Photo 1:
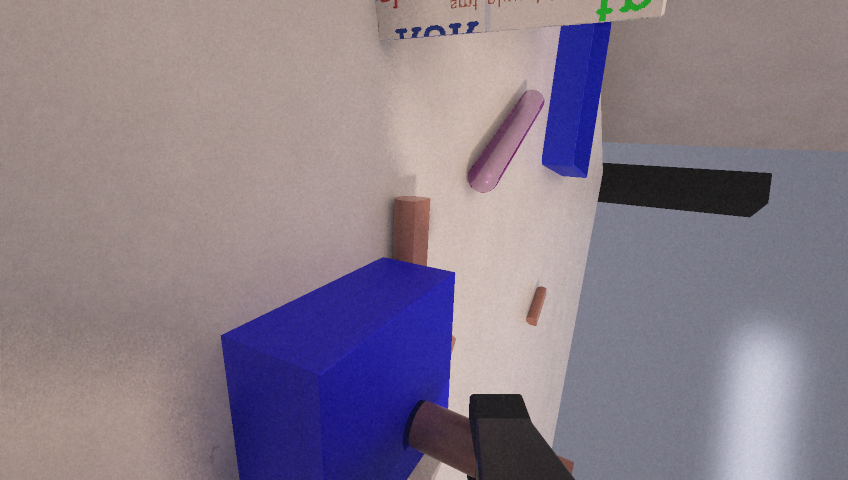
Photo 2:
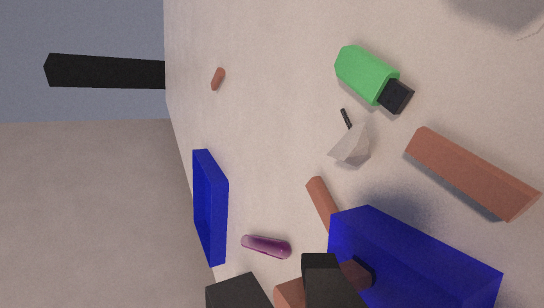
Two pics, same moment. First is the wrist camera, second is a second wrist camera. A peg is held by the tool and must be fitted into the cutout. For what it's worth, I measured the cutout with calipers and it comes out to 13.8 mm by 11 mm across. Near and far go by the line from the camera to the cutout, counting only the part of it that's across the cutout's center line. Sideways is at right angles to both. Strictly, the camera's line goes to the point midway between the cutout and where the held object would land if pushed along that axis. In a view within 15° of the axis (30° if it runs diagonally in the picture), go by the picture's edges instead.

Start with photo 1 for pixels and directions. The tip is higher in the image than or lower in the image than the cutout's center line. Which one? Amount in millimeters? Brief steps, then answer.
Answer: Tip at (420, 423), cutout at (415, 425)
Gap along the axis ≈ 1.5 mm
Pushed straight in, it lands at (415, 421)
Its miss has a component of 3.1 px up in the image
Scale that way ≈ 3.83 px/mm
Offset = 3.1 / 3.83 = 0.8 mm
Answer: higher, 0.8 mm

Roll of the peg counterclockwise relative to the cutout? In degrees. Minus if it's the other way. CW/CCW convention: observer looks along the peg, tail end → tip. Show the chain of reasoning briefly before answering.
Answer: Across its tip, its midline runs from (408, 438) to (430, 410)
Matched to the cutout, that would run from (408, 438) to (430, 410)
So it's rolled about 0°
Answer: 0
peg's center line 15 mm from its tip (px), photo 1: (469, 446)
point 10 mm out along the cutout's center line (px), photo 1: (447, 438)
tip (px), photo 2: (360, 273)
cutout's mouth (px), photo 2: (362, 270)
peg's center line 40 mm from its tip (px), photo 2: (282, 303)
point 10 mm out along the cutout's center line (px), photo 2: (346, 277)
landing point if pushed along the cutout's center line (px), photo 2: (362, 272)
